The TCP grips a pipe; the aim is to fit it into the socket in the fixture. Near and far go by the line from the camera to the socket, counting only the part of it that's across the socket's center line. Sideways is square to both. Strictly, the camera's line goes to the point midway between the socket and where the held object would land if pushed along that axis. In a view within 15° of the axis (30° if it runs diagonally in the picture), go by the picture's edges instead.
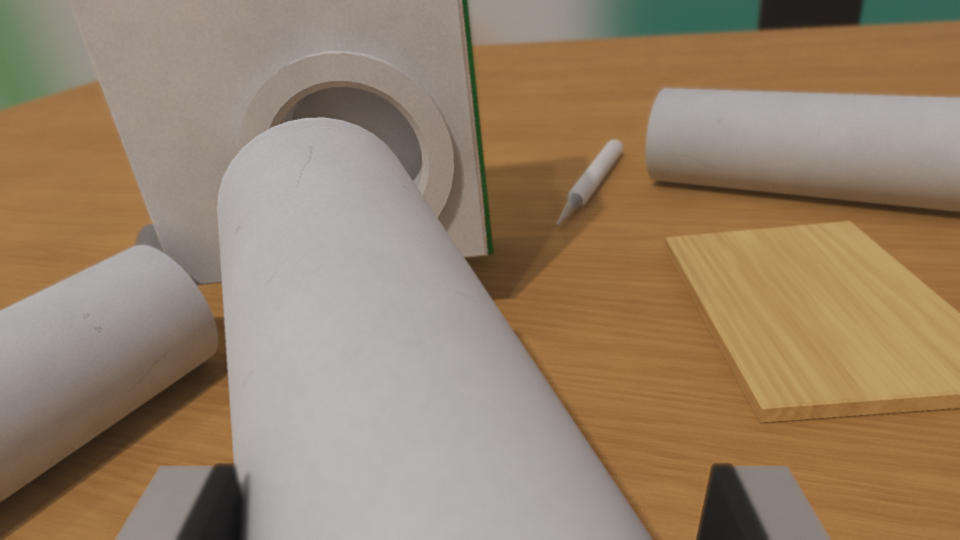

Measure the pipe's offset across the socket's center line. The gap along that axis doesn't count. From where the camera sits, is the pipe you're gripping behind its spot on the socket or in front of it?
In front
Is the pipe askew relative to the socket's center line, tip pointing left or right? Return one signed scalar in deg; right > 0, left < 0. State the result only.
-18
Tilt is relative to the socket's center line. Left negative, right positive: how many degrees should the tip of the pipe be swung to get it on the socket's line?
18°
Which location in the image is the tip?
(318, 210)
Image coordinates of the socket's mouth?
(347, 163)
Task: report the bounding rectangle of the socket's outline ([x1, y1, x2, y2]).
[272, 88, 422, 230]
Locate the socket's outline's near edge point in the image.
(378, 97)
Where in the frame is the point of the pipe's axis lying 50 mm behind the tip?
(372, 362)
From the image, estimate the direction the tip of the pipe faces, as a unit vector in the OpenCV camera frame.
[-0.34, -0.51, 0.79]
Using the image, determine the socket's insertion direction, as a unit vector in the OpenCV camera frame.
[-0.03, -0.49, 0.87]
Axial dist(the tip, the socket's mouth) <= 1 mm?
No
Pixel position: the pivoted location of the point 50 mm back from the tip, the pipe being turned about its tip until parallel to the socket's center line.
(249, 356)
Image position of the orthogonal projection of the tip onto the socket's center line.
(317, 232)
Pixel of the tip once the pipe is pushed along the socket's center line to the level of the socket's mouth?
(349, 145)
